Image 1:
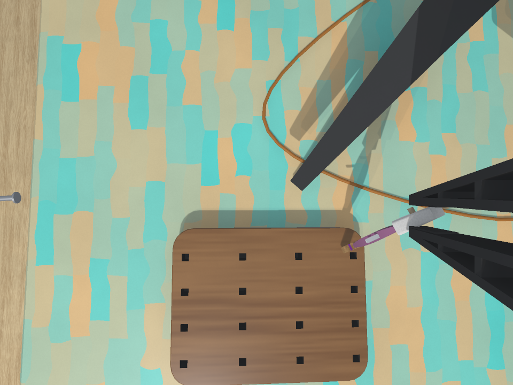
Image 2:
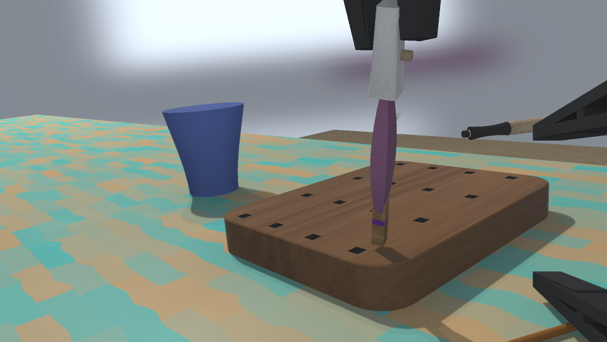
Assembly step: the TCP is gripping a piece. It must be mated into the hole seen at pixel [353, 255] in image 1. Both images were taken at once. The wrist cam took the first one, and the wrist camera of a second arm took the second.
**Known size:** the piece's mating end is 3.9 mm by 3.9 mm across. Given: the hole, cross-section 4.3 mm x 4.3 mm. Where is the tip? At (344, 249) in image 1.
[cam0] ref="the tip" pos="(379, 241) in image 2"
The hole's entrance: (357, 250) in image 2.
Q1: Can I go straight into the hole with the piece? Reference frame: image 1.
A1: No. Tilt the piece's rear end 20° down in the image and 8° towards the camera, pivoting on its tip. Twist it 21° clockwise, as seen from its rear end. Shift the piece 2 mm down in the image and 7 mm away from the camera. Then slide it straight in.
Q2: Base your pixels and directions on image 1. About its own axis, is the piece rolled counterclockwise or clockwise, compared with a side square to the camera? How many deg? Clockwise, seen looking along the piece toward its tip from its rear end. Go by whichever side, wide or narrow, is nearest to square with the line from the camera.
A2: Unclear from this view: somewhere between 24° clockwise and 14° counterclockwise. I'd look again from closer, or from another side.
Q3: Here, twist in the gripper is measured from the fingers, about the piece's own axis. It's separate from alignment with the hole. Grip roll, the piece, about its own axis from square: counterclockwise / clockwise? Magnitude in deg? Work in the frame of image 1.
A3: Can't tell exactly from this view: somewhere between 7° clockwise and 23° counterclockwise. A closer look or another angle would help.
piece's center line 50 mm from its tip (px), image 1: (400, 226)
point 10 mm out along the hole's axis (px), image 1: (359, 257)
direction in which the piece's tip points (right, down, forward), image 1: [-0.28, 0.37, 0.88]
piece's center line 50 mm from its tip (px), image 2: (386, 94)
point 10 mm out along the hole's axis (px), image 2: (355, 219)
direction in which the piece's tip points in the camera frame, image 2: [0.05, 0.82, 0.56]
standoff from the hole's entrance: 2 mm
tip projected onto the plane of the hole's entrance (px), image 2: (379, 247)
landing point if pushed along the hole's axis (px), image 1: (343, 249)
